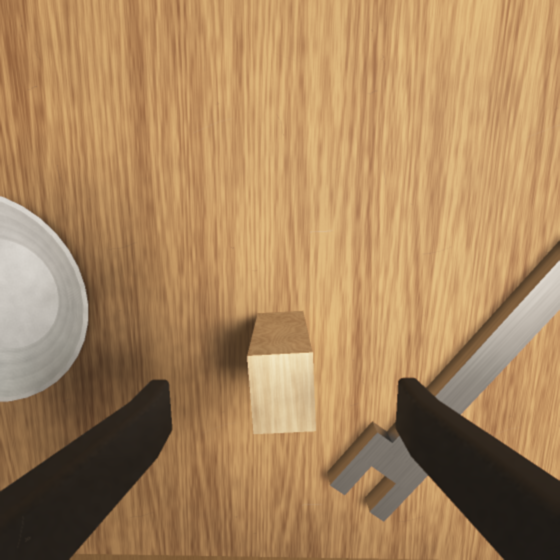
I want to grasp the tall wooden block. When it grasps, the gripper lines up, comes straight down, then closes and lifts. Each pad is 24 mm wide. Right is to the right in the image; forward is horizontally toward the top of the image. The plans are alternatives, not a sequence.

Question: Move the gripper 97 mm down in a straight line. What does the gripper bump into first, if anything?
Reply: Nothing

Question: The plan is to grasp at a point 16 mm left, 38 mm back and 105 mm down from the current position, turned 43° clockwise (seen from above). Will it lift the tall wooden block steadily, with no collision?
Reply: No

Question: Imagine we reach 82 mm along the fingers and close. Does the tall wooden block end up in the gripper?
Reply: Yes

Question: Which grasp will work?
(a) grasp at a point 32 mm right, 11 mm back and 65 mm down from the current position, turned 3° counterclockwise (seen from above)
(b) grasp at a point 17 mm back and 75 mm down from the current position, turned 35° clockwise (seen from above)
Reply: (b)

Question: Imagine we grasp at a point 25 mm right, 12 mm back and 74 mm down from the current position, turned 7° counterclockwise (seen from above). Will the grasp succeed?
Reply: Yes.

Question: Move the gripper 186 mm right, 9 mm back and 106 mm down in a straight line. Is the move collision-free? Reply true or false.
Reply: false

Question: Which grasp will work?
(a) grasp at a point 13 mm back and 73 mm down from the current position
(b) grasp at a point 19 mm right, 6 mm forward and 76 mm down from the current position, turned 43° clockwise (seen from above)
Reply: (a)

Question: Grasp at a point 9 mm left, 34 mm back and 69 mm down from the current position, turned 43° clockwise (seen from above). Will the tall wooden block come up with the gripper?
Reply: No.

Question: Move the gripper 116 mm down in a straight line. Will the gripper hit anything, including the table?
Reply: Yes

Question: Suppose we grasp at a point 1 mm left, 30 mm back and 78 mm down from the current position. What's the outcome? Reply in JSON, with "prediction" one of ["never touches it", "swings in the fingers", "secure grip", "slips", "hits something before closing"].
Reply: {"prediction": "secure grip"}

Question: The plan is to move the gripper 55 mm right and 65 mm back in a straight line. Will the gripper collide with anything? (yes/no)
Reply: no

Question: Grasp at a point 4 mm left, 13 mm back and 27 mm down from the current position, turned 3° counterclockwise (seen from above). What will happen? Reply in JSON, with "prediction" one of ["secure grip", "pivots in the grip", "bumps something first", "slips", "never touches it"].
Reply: {"prediction": "never touches it"}

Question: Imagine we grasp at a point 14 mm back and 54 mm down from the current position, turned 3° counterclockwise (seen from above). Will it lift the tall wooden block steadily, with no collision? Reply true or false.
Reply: true
